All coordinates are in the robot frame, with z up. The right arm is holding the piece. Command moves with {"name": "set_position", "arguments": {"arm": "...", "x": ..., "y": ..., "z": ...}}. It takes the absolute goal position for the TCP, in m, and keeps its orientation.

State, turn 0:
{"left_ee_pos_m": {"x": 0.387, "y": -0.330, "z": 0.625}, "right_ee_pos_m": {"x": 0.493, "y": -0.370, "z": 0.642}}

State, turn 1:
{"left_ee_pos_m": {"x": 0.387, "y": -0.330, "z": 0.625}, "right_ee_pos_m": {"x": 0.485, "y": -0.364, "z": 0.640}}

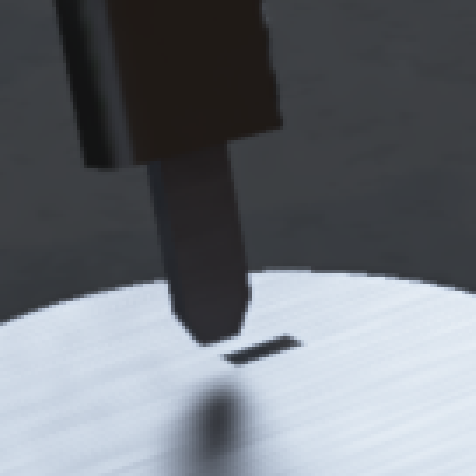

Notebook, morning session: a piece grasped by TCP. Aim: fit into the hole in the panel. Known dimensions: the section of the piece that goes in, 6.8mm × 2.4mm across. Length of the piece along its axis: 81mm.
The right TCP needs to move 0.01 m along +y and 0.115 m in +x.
{"name": "set_position", "arguments": {"arm": "right", "x": 0.600, "y": -0.354, "z": 0.640}}
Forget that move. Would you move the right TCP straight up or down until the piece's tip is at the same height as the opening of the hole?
{"name": "set_position", "arguments": {"arm": "right", "x": 0.485, "y": -0.364, "z": 0.638}}
